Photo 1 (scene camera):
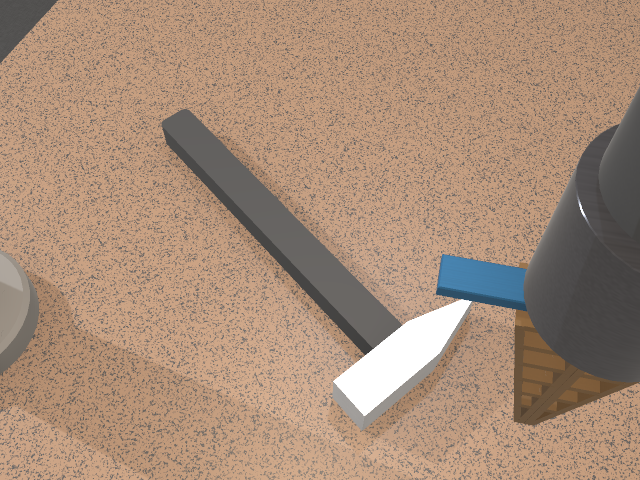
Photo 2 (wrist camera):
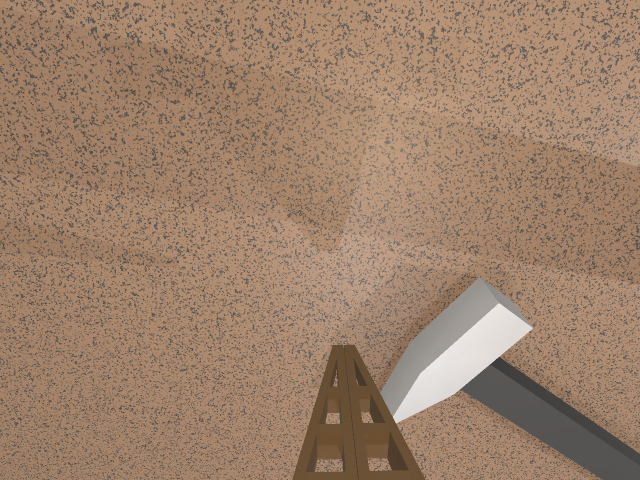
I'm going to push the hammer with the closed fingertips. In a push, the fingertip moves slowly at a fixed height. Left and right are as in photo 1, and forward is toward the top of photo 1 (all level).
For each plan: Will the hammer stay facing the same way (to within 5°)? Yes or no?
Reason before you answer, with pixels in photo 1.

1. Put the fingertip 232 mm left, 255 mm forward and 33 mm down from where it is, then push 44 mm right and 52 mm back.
Center of mass: (381, 343)
Path: (135, 85) to (190, 141)
The line of the push goes through the center of mass.
That leaves almost no lever to turn it.
Answer: Yes
